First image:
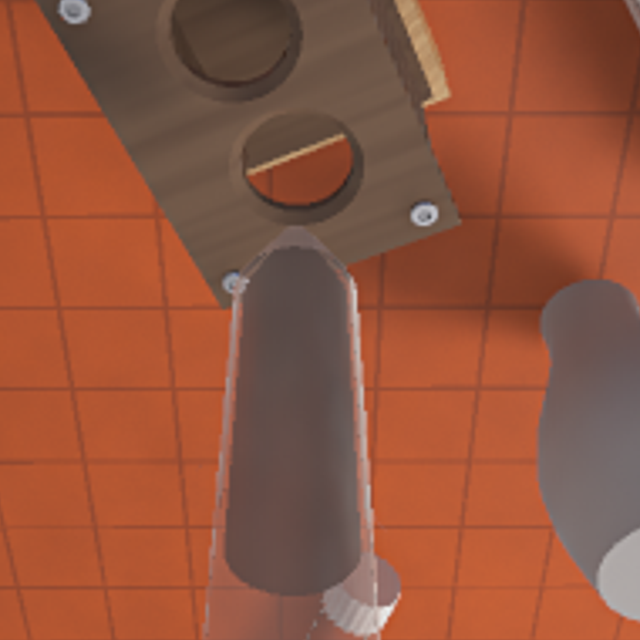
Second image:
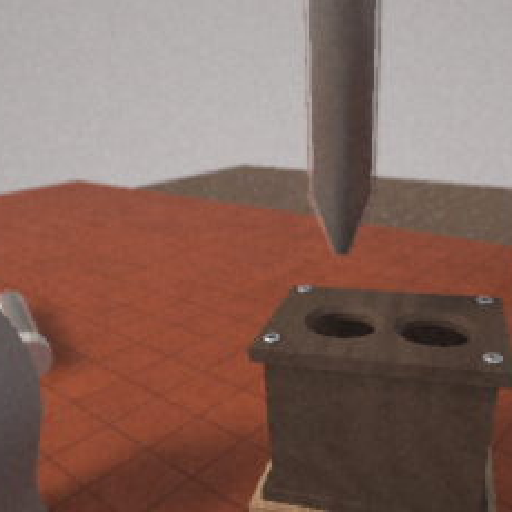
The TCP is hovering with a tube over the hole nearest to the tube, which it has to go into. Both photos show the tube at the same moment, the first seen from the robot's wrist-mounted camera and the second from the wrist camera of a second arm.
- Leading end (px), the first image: (295, 237)
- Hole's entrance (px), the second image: (343, 320)
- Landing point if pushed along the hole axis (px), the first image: (296, 173)
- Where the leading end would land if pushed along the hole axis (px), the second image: (341, 319)
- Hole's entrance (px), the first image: (296, 168)
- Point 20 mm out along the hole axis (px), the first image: (296, 228)
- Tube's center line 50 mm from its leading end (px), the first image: (293, 451)
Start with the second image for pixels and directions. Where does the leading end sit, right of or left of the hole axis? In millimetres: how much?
Left, 1 mm
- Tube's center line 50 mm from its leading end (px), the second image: (342, 63)
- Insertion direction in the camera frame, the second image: [0.04, 0.89, 0.45]
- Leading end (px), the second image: (341, 254)
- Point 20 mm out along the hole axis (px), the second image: (343, 259)
